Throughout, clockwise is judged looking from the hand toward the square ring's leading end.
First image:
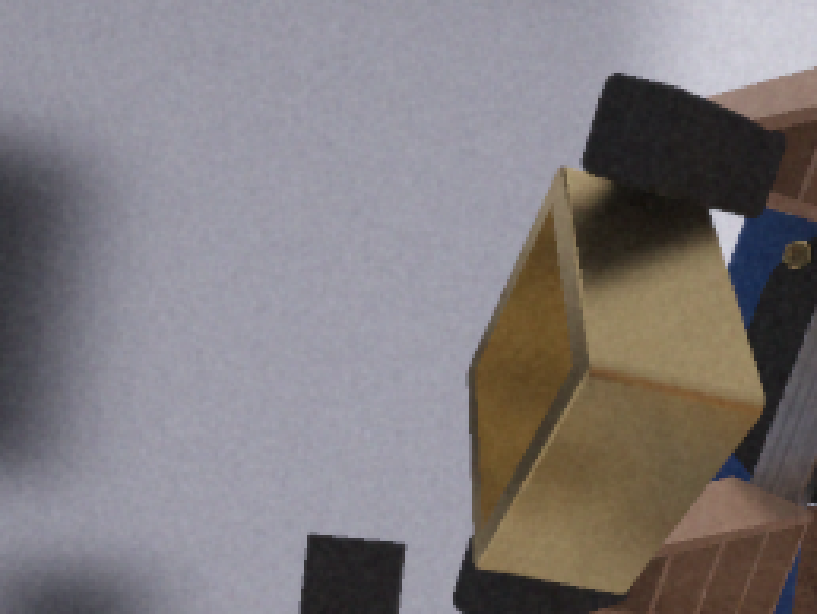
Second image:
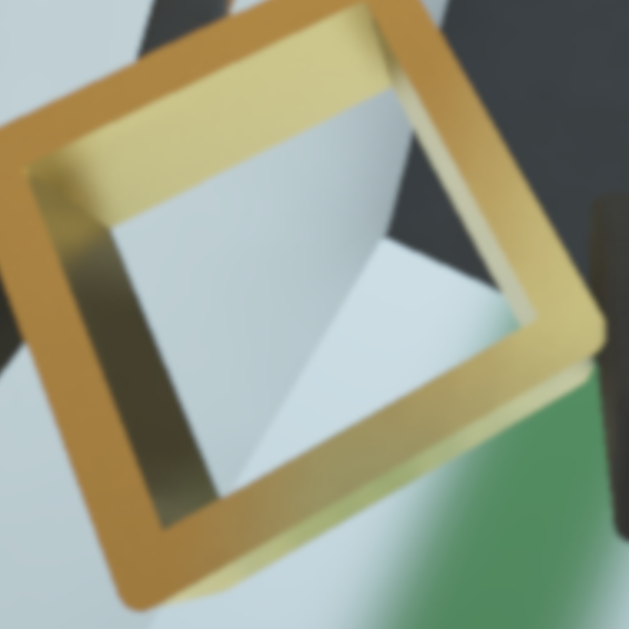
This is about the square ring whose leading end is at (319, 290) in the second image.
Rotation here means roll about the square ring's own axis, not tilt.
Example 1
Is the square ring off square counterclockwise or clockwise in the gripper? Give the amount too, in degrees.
29 degrees counterclockwise
